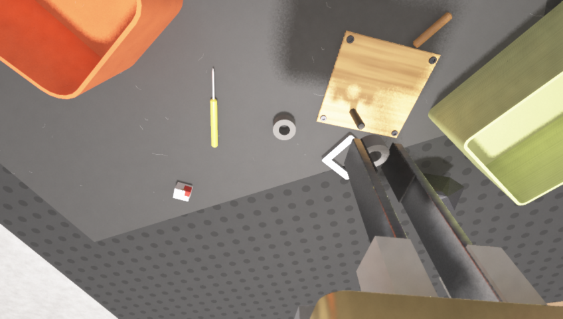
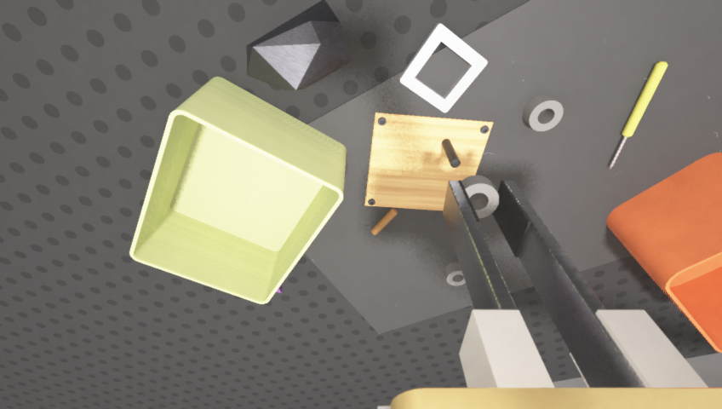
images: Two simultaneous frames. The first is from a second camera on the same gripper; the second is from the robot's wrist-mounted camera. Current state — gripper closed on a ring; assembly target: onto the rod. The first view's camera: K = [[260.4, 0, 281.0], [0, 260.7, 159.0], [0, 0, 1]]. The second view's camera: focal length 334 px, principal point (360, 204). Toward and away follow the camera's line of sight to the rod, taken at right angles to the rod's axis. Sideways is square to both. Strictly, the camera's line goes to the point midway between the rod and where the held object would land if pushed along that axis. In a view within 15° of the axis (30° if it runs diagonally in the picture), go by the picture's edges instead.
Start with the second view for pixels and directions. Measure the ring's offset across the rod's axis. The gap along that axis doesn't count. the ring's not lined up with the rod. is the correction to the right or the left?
to the left

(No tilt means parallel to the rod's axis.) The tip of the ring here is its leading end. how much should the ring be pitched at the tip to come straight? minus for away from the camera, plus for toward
+10°

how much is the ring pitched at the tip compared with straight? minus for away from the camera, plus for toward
-10°
